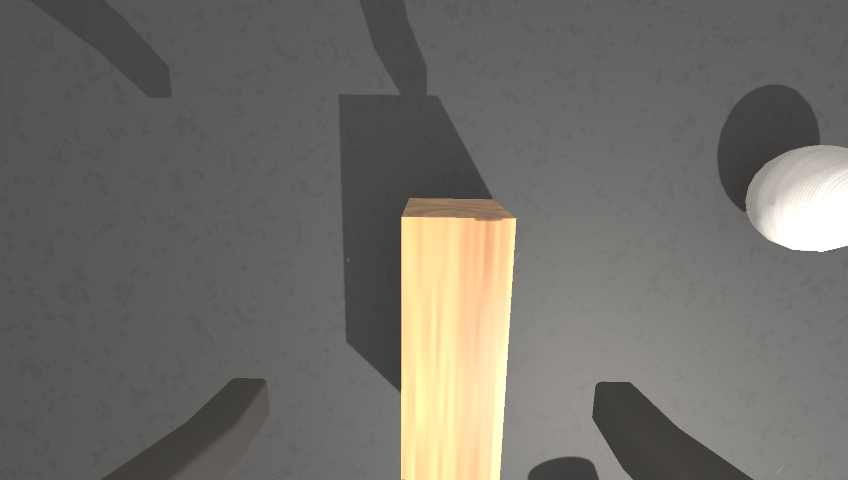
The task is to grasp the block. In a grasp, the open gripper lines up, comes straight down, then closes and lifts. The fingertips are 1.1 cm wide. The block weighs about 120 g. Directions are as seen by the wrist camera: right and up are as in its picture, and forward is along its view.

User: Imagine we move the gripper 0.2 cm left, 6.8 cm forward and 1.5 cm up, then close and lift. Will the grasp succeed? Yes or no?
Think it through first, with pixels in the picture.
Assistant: Open fingertips: (327, 296) and (519, 298)
Their height above the table: 2.8 cm
Way in: clear.
The fingers overlap it by 2.3 cm from their tips.
Width at the pads: 3.8 cm
Once gripped, the pads press on it about 5° from head-on.
Weight: about 120 g
Center of mass: (450, 328), 1.5 cm horizontally from the middle of where it's gripped
The pads can hold that.
Answer: Yes

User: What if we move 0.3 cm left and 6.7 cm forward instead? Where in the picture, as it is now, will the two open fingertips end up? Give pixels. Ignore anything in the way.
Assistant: (322, 335) and (516, 336)

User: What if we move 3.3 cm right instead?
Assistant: (405, 398) and (732, 402)

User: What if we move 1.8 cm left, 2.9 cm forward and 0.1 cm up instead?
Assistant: (247, 360) and (498, 363)

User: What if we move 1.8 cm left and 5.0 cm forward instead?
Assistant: (271, 345) and (487, 347)
